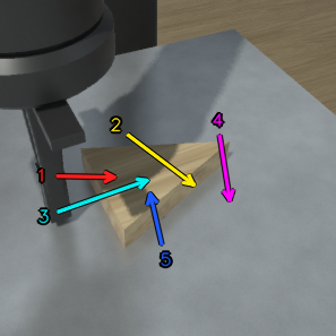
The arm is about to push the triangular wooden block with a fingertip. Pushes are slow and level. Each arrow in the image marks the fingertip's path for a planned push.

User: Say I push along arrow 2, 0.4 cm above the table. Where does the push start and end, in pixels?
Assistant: From [128, 135] to [193, 184]

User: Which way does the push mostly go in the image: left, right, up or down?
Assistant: right

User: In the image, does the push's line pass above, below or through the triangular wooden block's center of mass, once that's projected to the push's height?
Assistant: Above it

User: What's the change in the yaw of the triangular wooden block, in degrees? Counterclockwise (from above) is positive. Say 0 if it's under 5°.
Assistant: -36
